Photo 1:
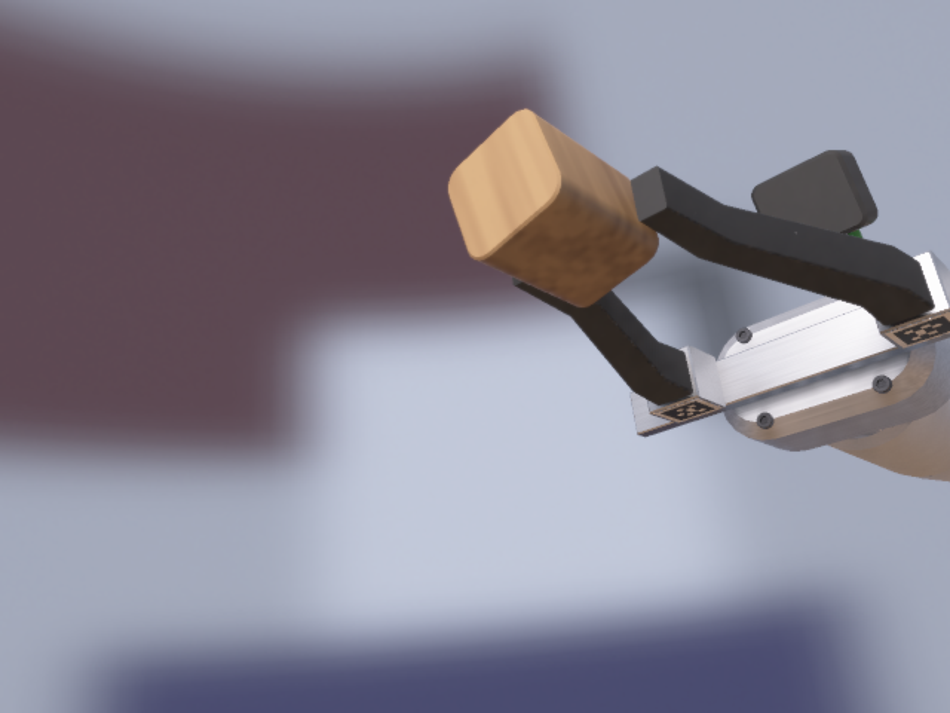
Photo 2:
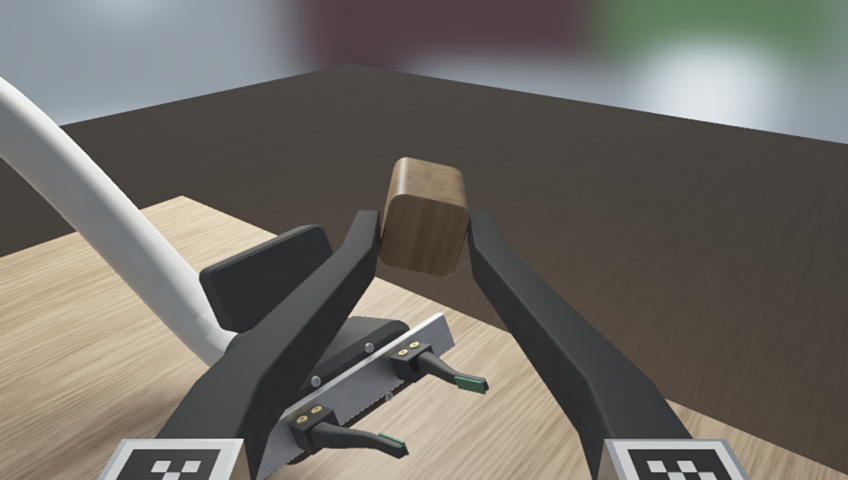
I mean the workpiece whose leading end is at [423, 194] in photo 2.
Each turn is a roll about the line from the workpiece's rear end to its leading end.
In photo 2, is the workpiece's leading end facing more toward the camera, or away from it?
away
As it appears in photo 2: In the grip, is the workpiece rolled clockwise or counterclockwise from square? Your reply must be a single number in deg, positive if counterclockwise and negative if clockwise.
-13.0
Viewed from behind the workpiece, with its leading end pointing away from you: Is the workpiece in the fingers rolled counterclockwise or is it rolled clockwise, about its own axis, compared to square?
clockwise
